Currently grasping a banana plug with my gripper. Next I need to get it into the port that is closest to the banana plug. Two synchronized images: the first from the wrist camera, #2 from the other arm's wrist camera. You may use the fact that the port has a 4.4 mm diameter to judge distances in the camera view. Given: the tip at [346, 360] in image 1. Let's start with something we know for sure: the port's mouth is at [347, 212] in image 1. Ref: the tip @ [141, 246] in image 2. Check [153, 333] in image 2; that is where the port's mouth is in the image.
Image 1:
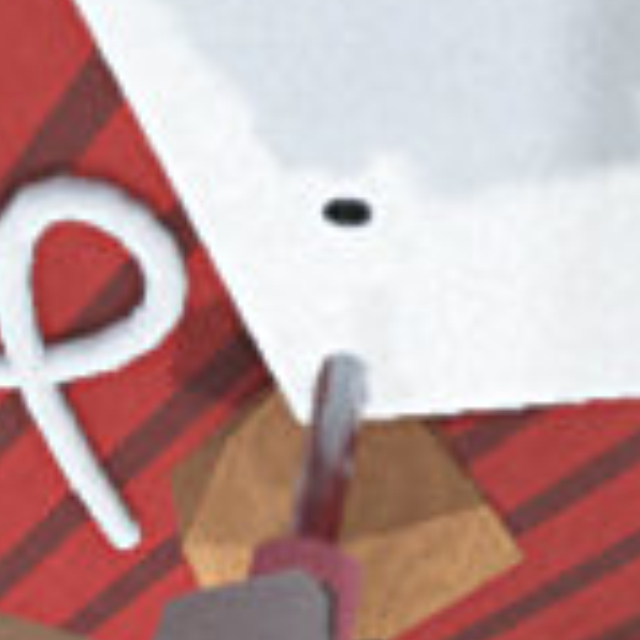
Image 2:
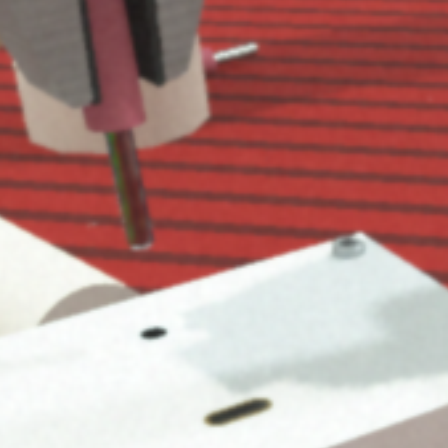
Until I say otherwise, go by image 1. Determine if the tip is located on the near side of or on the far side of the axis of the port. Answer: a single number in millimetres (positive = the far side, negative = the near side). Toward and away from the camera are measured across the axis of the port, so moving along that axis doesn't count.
-0.5
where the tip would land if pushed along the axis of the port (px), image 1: [359, 209]
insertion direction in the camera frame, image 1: [0.08, -0.90, 0.43]
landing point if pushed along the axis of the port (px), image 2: [157, 335]
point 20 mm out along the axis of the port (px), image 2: [132, 210]
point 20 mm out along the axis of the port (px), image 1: [329, 419]
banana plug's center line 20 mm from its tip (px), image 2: [113, 109]
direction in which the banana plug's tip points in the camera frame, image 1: [0.17, -0.90, 0.40]
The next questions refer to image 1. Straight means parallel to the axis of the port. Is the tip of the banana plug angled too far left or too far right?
Too far right
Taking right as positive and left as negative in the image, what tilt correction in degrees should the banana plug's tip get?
-5°
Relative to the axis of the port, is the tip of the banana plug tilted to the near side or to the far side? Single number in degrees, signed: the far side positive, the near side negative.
-2
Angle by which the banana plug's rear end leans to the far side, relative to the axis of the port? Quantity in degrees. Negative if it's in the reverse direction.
2
